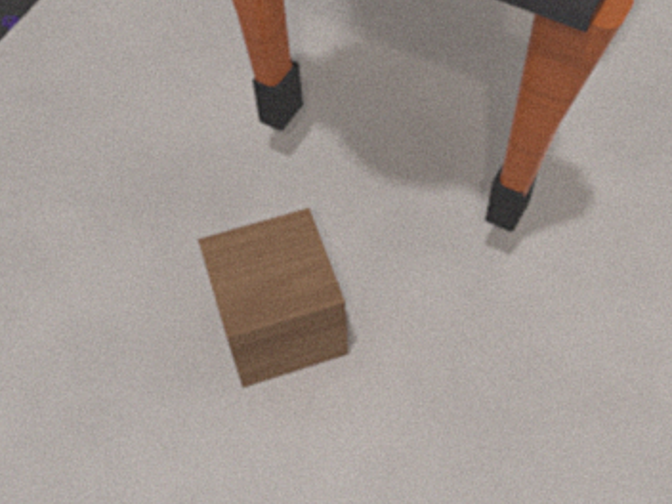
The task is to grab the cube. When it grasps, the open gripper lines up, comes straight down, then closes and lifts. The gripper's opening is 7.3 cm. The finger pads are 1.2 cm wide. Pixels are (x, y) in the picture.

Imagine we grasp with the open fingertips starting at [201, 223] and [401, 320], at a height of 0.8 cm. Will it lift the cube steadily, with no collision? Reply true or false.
false
